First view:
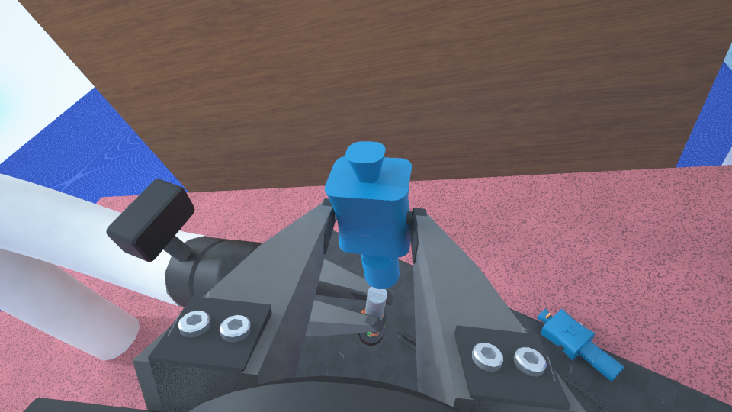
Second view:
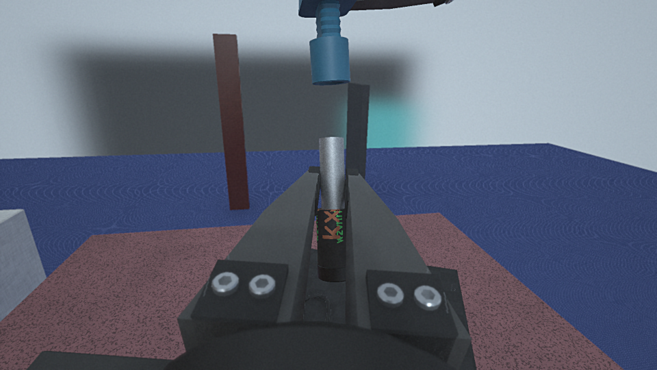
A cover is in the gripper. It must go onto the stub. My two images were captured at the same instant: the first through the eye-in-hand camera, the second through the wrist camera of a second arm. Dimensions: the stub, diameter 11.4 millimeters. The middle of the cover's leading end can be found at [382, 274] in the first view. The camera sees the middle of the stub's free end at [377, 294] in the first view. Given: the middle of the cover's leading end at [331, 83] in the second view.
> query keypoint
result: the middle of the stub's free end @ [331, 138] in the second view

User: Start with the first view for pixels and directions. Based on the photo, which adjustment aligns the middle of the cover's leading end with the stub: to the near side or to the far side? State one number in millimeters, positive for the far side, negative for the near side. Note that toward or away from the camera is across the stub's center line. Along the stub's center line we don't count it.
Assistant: +1

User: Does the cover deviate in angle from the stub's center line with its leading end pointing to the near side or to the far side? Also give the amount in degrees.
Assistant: Near side, 3.5°

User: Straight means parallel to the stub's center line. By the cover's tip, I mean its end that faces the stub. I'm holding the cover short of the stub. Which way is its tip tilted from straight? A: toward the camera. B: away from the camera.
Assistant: A

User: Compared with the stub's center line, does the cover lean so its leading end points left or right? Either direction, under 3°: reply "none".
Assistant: Right

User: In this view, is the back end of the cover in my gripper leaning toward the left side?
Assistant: Yes
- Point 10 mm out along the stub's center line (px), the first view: [378, 286]
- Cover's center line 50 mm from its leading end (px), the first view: [373, 207]
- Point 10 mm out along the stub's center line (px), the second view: [330, 117]
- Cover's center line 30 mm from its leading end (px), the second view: [327, 13]
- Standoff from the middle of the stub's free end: 26 mm
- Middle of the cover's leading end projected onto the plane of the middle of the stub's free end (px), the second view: [333, 138]
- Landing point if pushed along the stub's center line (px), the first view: [378, 296]

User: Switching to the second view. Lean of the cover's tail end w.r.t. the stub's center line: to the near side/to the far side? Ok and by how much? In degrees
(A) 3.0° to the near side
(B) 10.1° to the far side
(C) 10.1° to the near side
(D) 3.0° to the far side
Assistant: C

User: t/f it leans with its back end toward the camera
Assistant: true
